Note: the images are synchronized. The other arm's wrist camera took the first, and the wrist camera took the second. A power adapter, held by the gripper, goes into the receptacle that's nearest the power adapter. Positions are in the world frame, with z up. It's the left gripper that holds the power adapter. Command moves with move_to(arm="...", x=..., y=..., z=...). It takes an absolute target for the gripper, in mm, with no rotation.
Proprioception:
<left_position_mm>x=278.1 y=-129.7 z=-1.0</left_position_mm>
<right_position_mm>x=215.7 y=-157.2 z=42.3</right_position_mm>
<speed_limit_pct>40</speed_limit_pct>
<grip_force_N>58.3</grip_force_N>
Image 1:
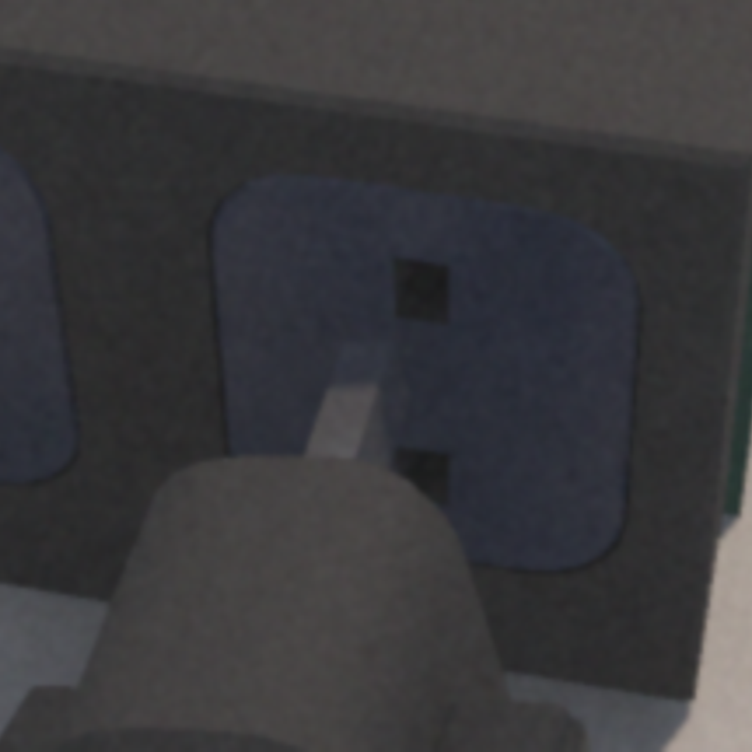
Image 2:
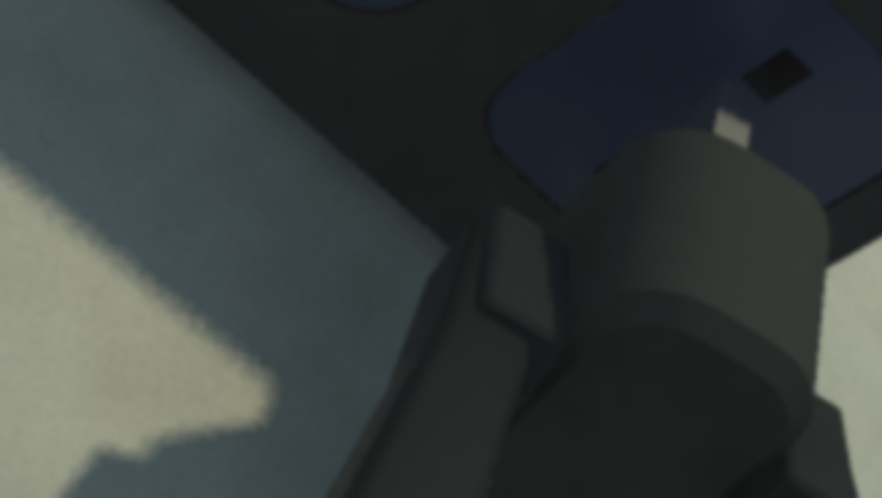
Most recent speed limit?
40%
